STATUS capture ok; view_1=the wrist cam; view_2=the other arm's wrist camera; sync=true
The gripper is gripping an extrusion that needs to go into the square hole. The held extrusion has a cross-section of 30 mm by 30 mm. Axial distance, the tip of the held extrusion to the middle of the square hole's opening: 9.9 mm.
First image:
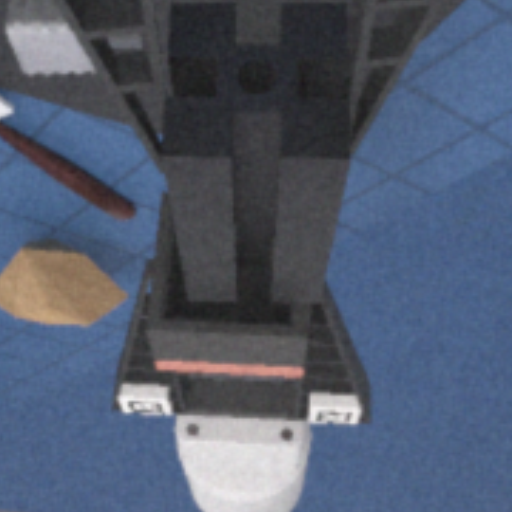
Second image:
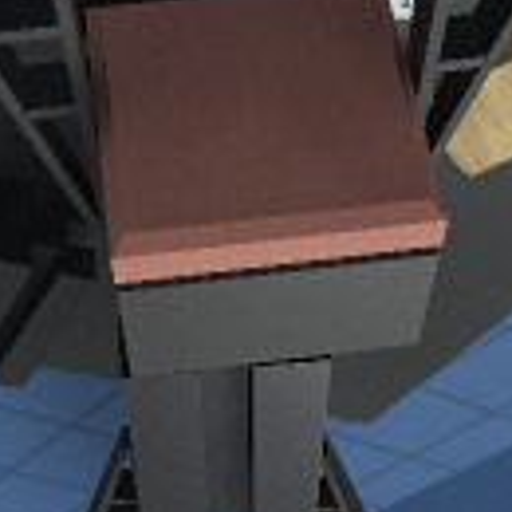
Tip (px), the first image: (254, 242)
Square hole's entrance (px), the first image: (231, 261)
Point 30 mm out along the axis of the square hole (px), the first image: (229, 198)
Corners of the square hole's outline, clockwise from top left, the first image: (175, 205), (295, 210), (291, 321), (164, 314)
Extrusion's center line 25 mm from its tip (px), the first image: (255, 194)
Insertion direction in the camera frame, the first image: [0.02, 0.43, 0.90]
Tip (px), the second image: (217, 284)
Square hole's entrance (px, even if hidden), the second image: (255, 242)
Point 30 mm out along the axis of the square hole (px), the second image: (254, 349)
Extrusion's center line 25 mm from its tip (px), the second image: (221, 376)
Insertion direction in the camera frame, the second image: [-0.01, -0.47, -0.88]
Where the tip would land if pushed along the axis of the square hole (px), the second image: (215, 246)
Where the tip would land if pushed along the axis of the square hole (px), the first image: (254, 261)
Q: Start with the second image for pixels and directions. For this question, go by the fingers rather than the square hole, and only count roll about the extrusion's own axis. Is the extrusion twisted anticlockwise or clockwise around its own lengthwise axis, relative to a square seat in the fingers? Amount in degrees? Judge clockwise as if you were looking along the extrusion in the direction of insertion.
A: 8° clockwise
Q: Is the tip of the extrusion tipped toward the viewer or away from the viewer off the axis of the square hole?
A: Away
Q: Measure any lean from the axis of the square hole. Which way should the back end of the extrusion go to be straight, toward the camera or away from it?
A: Away from the camera, by 4°.
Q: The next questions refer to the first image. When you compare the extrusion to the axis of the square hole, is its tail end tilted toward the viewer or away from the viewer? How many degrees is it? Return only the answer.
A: 4° toward
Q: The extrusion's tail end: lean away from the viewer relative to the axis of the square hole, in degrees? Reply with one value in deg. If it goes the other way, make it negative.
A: -4
